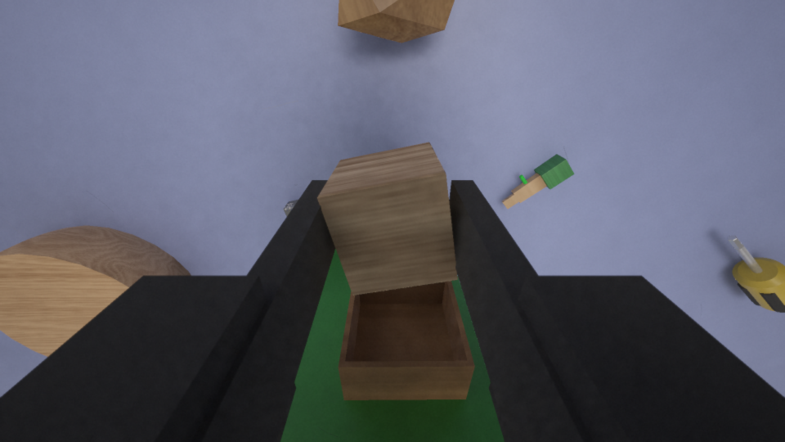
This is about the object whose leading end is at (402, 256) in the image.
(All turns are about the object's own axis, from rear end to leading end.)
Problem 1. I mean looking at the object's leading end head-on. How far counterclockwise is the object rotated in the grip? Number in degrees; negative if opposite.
+0.2
